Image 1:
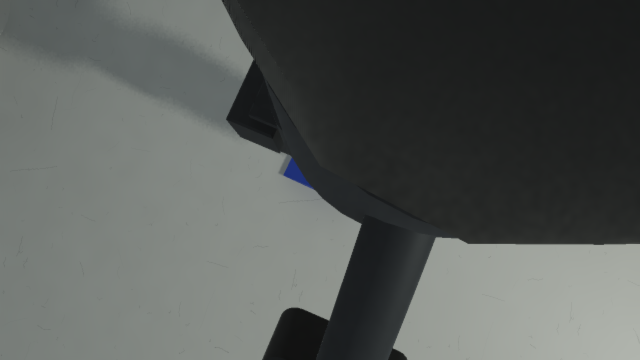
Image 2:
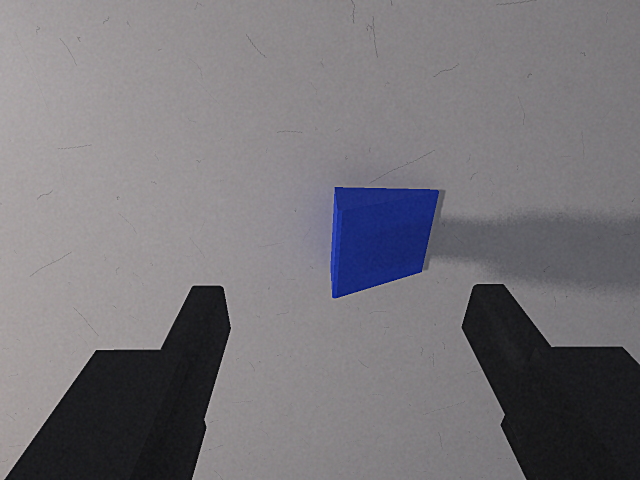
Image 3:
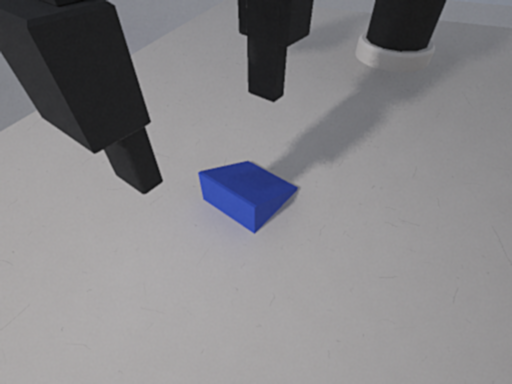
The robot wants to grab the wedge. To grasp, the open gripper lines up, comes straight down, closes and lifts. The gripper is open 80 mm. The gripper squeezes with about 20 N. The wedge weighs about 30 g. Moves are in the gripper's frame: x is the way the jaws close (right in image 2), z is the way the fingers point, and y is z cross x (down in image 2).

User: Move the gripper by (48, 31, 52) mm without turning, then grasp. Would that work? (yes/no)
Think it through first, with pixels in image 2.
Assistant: Open fingertips: (352, 283) and (507, 282)
Their height above the table: 11 mm
Way in: a finger hits the wedge at (337, 287).
Answer: no

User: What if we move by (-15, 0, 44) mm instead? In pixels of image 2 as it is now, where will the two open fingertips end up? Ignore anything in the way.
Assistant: (215, 240) and (394, 239)

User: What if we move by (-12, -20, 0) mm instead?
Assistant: (179, 256) and (439, 255)

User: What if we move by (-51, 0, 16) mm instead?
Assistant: (101, 278) and (314, 277)
